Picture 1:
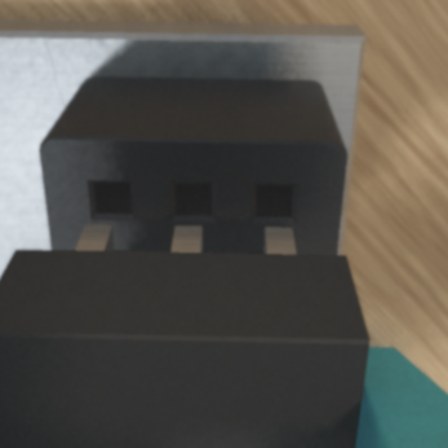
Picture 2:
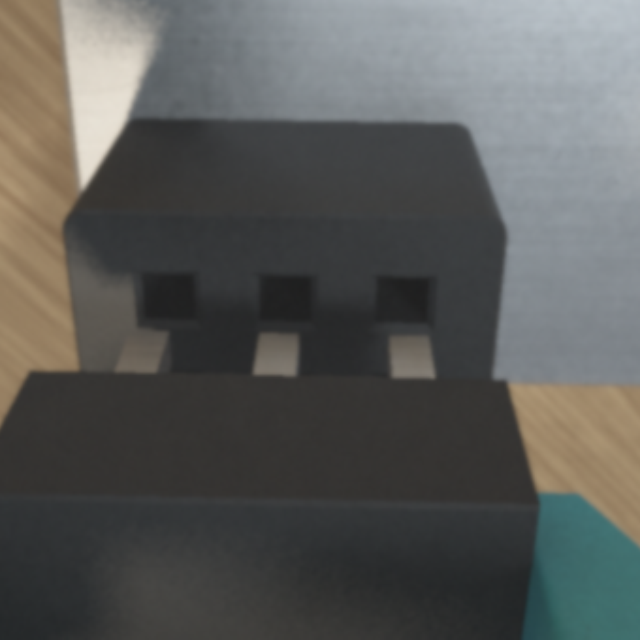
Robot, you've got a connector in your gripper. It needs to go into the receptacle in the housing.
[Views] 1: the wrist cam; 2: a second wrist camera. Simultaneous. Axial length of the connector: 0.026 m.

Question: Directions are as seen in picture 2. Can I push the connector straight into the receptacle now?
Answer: Yes. It's lined up and straight, so guide it straight in.
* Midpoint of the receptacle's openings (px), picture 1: (193, 236)
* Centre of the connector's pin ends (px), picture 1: (189, 273)
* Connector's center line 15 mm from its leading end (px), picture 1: (181, 352)
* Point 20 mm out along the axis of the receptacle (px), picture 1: (182, 328)
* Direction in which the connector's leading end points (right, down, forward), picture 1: [0.02, -0.41, 0.91]
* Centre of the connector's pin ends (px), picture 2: (280, 402)
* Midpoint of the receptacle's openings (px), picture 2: (285, 351)
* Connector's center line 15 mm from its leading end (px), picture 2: (268, 518)
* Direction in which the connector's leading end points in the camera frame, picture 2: [0.02, -0.41, 0.91]
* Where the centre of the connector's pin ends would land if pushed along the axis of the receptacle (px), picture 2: (285, 349)
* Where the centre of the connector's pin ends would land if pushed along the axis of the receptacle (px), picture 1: (193, 238)
